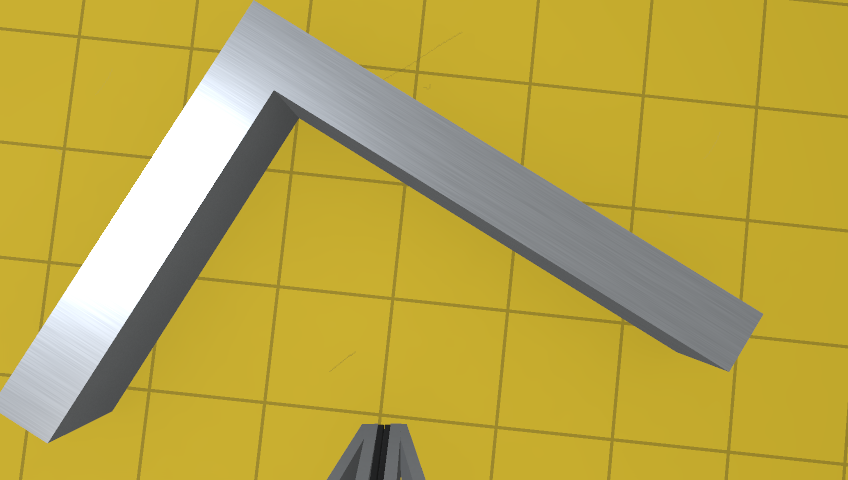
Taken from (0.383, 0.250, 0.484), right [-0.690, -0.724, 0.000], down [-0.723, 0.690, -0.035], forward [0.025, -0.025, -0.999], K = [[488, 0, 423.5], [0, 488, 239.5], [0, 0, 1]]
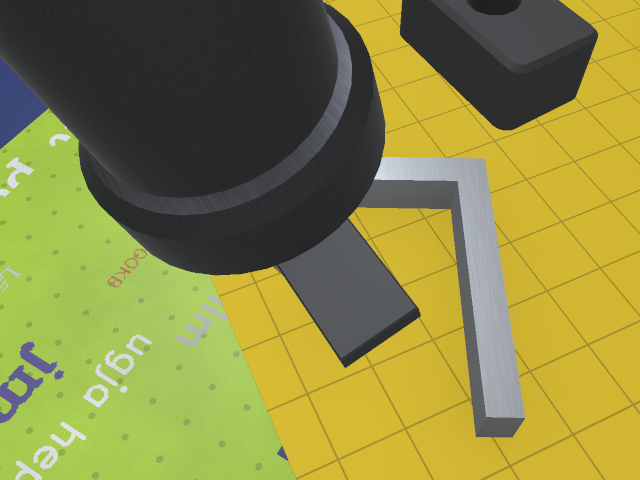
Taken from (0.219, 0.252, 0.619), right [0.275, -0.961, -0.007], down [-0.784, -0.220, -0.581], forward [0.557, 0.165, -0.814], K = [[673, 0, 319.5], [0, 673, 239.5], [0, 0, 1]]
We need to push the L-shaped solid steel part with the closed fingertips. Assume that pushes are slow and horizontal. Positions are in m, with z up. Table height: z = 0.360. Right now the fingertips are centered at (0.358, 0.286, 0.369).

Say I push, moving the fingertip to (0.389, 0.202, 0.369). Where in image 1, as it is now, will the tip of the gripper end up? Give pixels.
(550, 101)

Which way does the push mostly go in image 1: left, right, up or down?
up

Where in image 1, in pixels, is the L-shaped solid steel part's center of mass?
(351, 213)

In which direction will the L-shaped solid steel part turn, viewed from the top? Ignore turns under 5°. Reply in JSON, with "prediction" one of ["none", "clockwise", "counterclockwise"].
{"prediction": "counterclockwise"}
